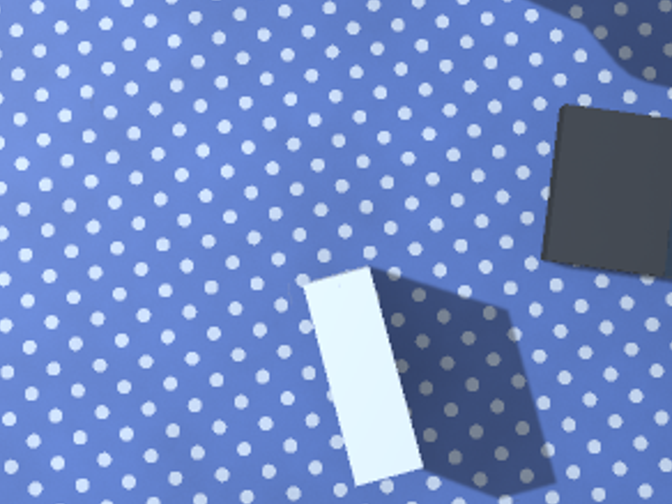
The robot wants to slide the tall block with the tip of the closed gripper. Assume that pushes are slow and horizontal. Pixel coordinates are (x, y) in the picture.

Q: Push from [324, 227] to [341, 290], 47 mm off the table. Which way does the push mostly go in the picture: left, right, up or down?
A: down

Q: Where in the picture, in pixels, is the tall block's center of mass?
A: [362, 364]

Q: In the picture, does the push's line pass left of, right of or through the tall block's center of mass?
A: Through it

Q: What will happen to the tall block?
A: It slides along with almost no turn.
